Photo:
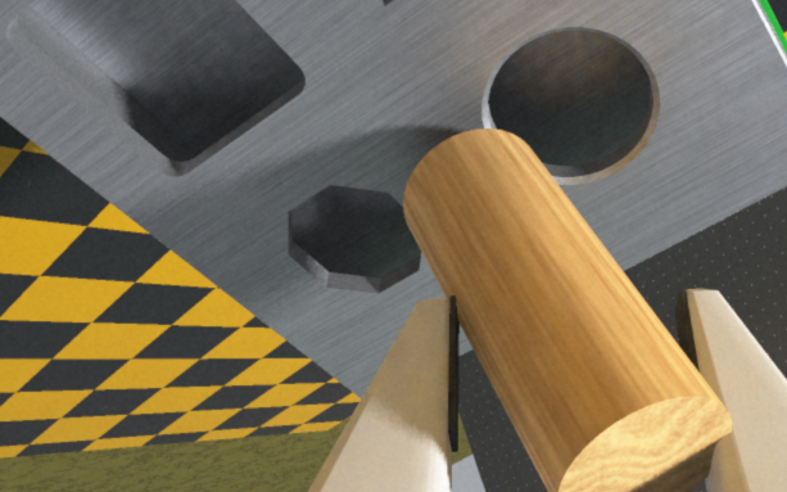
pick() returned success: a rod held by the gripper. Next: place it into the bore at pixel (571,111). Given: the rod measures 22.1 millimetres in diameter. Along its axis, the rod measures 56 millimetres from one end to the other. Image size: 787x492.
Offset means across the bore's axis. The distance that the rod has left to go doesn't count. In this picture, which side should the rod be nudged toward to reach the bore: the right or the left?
It should be nudged toward the right.
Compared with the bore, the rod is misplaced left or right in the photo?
Left
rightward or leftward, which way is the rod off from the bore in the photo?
leftward
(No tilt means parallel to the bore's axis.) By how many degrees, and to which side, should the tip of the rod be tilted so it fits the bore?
21° to the right
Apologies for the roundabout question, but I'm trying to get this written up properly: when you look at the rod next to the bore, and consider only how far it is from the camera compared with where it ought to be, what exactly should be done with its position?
Move it closer to the camera
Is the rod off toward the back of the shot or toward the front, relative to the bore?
Toward the back
